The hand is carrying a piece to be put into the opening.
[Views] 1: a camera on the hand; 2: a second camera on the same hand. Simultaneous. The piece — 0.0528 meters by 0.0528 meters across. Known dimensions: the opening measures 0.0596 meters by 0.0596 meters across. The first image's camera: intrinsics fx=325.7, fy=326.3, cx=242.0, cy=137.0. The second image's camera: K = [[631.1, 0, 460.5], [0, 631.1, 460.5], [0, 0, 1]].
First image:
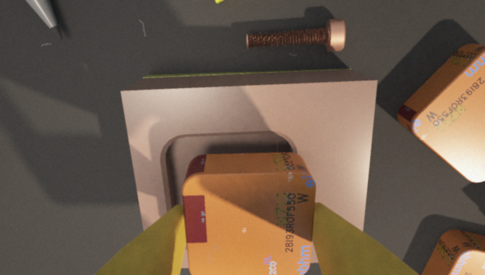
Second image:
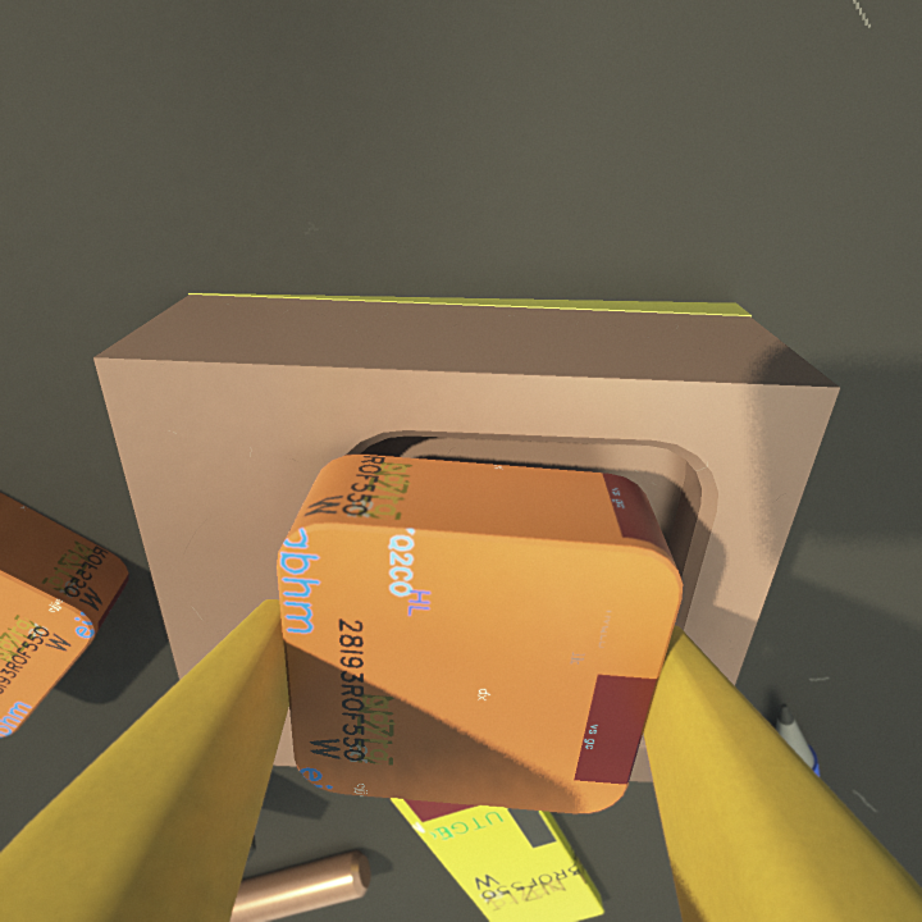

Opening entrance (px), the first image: (231, 195)
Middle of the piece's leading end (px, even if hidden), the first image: (247, 204)
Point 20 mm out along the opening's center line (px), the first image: (230, 218)
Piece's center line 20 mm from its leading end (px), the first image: (249, 231)
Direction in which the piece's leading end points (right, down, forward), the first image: [-0.03, -0.36, 0.93]
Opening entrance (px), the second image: (514, 592)
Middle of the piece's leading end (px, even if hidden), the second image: (472, 598)
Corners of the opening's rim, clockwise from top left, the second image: (338, 438), (719, 454), (650, 711), (356, 699)
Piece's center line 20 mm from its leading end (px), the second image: (468, 689)
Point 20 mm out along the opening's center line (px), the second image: (520, 681)
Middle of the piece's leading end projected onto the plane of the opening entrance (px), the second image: (472, 580)
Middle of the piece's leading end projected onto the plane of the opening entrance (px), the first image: (247, 199)

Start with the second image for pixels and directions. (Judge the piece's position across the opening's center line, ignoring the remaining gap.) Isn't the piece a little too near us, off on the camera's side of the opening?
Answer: Yes

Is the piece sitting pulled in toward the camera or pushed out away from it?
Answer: Pulled in toward the camera, 3.1 mm.

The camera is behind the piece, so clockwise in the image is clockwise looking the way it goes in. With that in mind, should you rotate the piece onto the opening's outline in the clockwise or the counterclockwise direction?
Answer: Rotate it in the counterclockwise direction.

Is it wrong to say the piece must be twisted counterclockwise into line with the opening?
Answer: No

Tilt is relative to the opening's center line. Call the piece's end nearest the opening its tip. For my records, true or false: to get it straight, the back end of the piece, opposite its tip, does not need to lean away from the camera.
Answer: False

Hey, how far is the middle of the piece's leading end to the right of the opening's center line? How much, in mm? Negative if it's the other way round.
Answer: -7.4
